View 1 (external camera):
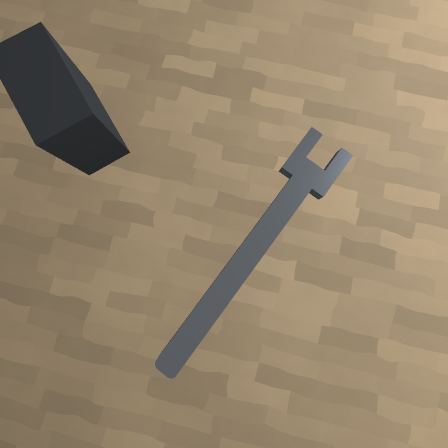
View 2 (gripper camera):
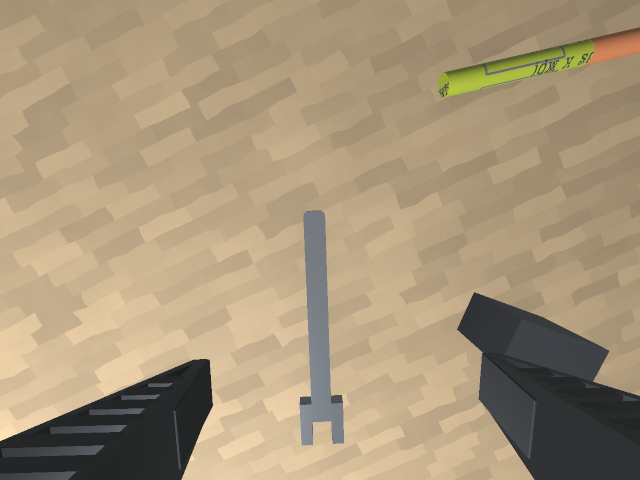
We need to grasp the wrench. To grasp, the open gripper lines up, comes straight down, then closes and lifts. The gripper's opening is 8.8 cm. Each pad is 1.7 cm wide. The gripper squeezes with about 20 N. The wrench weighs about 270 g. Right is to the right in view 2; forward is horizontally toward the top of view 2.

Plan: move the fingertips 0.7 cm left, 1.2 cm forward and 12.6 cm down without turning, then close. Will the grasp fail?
No.

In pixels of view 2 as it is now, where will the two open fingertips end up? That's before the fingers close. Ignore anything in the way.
(261, 262) and (375, 260)

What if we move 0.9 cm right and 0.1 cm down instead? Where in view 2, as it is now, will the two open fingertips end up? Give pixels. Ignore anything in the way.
(240, 380) and (504, 373)

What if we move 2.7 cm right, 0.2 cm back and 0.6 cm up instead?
(292, 402) and (575, 394)

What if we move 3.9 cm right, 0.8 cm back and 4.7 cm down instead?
(325, 335) and (498, 331)

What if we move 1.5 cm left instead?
(165, 383) and (435, 376)
